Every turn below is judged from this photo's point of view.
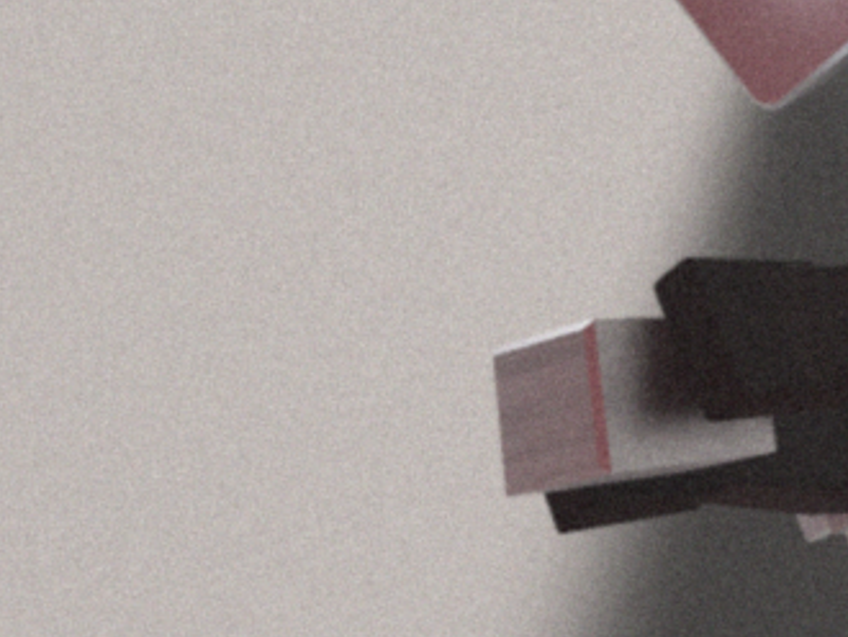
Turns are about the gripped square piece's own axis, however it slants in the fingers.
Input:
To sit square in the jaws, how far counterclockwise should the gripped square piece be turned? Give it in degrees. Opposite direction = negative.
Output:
19
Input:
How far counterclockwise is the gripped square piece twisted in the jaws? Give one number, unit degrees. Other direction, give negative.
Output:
-19
